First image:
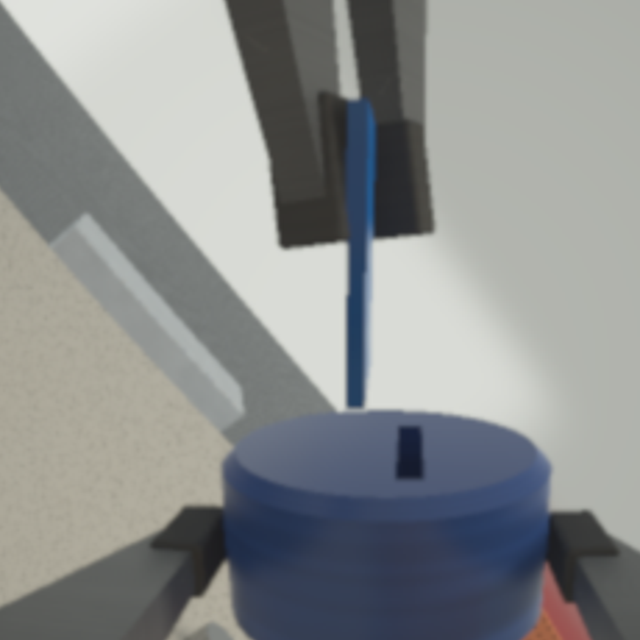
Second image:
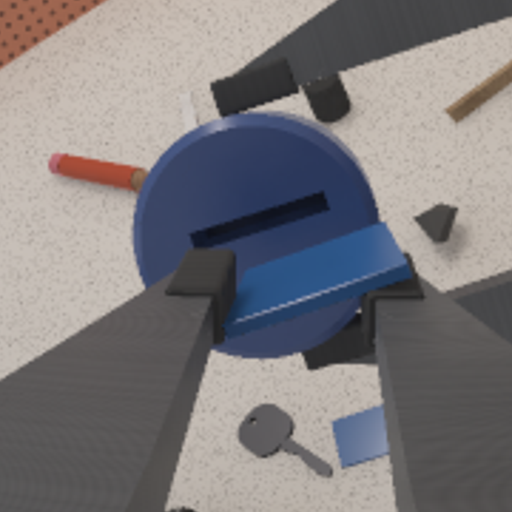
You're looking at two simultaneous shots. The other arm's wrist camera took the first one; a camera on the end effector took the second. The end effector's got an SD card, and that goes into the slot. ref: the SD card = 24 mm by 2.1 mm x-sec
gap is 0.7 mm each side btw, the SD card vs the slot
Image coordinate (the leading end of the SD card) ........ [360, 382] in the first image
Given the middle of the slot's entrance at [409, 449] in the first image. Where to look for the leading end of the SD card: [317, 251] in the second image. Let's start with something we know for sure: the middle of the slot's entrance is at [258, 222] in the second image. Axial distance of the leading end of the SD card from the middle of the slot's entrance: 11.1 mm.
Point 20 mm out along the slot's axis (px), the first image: [411, 302]
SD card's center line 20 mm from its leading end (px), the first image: [361, 215]
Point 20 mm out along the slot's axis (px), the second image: [244, 245]
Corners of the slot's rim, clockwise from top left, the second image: [188, 233], [323, 190], [330, 209], [195, 252]
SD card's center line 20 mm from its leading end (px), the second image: [316, 280]
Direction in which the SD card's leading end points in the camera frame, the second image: [-0.01, -0.02, 1.00]
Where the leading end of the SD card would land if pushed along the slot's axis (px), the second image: [319, 238]
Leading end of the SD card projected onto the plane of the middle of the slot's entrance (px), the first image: [360, 470]
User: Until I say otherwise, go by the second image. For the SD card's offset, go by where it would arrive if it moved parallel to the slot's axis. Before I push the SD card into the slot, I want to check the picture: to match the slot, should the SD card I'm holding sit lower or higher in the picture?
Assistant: higher
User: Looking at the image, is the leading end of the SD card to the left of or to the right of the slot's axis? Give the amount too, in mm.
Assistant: 10.8 mm right
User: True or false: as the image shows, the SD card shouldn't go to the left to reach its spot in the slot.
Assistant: False
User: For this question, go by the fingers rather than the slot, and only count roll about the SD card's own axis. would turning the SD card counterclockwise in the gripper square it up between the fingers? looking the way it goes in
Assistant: no
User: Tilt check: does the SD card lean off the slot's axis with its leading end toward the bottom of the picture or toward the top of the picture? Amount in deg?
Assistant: 1.1° down
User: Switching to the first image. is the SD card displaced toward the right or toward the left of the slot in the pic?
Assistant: toward the left
